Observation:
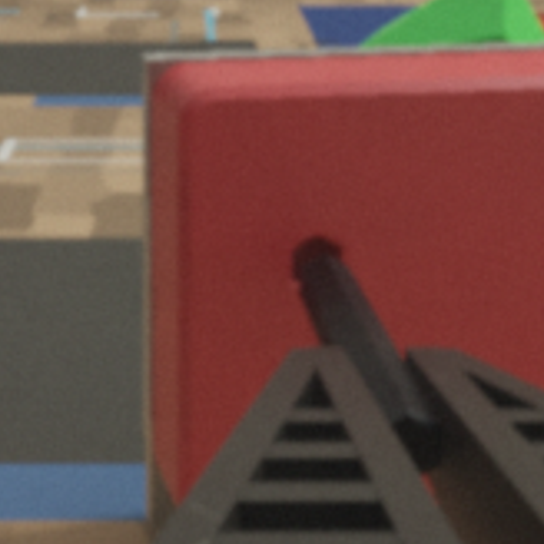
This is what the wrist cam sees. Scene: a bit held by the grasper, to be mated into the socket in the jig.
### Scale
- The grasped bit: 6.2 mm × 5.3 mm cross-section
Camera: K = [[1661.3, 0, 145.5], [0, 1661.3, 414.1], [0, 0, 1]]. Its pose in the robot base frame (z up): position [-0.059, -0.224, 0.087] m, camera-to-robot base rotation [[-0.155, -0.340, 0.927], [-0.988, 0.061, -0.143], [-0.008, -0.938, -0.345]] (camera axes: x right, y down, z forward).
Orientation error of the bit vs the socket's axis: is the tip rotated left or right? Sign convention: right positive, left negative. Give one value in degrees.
+9
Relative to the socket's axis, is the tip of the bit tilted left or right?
right
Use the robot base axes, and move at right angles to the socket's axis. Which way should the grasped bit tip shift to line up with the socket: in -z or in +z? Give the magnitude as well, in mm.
+z, 1 mm
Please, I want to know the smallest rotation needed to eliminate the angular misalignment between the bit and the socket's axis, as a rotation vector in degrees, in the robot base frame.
[0, -4, 9]
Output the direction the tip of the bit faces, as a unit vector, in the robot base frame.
[0.99, -0.15, -0.06]
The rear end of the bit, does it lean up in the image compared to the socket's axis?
yes
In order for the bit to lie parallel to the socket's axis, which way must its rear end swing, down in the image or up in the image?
down
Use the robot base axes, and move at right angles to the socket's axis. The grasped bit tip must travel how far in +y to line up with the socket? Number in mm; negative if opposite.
0
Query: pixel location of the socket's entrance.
[317, 265]
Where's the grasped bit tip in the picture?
[323, 279]
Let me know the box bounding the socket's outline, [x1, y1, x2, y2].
[292, 237, 343, 291]
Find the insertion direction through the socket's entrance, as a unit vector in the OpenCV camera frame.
[-0.16, -0.34, 0.93]
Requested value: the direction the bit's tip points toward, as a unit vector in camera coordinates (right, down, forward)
[0.00, -0.29, 0.96]
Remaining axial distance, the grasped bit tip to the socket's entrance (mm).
4 mm
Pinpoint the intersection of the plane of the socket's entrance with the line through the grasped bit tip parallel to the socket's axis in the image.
[314, 269]
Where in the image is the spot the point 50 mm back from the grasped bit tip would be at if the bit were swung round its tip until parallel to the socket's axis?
[479, 442]
